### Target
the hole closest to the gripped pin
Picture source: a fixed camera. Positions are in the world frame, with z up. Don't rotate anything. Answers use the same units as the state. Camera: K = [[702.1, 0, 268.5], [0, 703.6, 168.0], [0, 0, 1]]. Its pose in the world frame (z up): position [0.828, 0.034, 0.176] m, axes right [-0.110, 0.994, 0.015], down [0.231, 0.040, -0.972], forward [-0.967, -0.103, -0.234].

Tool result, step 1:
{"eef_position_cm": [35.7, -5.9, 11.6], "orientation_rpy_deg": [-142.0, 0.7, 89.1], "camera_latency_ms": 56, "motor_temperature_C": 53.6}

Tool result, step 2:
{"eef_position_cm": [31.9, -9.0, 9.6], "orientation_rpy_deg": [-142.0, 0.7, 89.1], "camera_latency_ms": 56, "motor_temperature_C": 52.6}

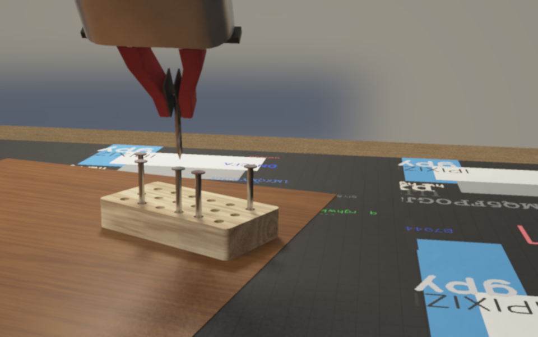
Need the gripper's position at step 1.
[35.7, -5.9, 11.6]

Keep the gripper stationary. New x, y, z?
[31.9, -9.0, 9.6]
